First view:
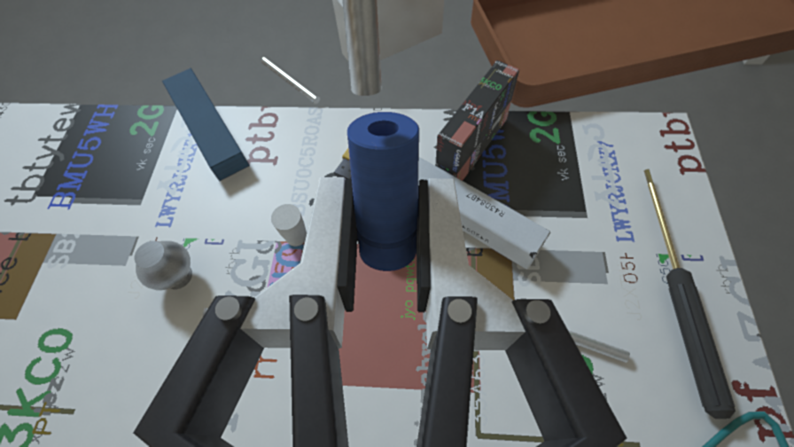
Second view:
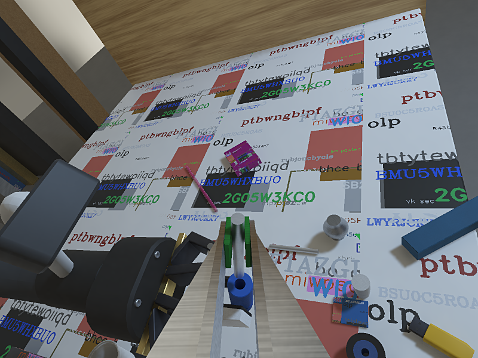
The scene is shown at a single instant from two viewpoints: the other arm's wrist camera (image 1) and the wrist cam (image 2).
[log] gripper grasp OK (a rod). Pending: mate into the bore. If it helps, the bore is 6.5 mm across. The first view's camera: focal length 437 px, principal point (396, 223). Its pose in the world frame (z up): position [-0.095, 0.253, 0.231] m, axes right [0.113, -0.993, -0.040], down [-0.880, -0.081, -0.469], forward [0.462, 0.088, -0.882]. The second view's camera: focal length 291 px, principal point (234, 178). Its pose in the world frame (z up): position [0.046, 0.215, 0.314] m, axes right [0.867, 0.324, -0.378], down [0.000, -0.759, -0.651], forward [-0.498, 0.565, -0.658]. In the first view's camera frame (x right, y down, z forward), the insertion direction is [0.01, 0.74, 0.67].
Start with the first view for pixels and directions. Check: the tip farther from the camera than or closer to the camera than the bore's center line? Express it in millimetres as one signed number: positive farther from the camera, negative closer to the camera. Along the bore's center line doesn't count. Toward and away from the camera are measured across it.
-0.5
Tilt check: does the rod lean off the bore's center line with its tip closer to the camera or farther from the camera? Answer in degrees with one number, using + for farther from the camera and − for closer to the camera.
-2
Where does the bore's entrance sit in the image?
(383, 128)
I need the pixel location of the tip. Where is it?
(366, 89)
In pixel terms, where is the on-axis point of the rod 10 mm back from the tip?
(362, 34)
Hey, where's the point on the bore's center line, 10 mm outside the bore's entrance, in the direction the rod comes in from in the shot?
(381, 81)
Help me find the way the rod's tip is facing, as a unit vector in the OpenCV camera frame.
[0.03, 0.76, 0.65]
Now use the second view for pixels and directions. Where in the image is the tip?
(239, 273)
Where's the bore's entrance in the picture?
(239, 284)
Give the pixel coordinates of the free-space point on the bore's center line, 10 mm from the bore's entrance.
(239, 277)
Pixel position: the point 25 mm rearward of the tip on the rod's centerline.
(238, 254)
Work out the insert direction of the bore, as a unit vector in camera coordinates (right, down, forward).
[0.05, 0.62, 0.78]
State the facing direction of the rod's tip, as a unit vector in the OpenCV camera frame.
[0.02, 0.63, 0.77]
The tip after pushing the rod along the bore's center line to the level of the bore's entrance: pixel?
(239, 279)
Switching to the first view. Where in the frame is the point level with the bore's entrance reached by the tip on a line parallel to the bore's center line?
(369, 129)
